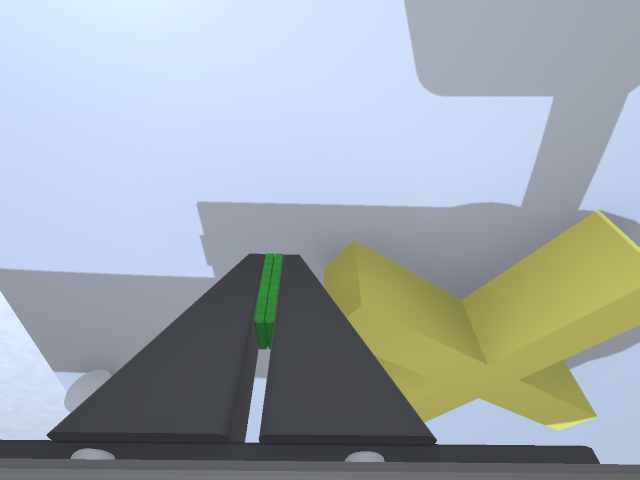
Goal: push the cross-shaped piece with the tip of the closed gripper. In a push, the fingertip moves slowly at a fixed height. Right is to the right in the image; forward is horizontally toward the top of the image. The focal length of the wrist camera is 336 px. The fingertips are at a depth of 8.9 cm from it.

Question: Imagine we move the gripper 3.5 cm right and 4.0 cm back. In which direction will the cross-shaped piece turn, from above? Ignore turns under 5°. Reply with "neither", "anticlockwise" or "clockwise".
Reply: anticlockwise

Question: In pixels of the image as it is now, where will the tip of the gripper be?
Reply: (387, 349)

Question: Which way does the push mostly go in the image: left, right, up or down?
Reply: right

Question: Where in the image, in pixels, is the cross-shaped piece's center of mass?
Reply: (469, 348)

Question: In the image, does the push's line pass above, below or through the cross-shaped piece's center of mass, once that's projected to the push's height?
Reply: Below it

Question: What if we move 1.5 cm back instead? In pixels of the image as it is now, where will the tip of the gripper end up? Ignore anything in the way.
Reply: (280, 303)

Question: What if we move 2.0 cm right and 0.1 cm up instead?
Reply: (353, 271)
